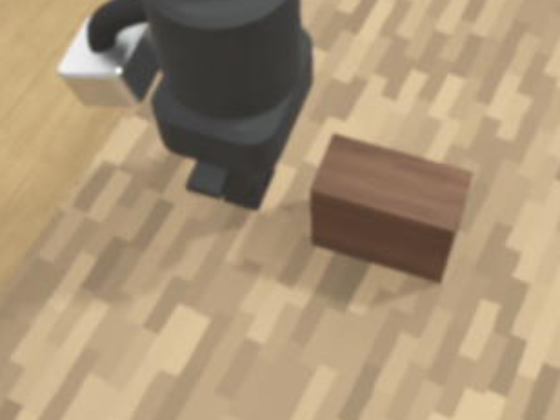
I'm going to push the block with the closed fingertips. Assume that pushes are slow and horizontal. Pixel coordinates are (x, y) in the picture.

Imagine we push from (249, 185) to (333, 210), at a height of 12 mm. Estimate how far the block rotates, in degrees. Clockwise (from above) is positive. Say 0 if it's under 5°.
0
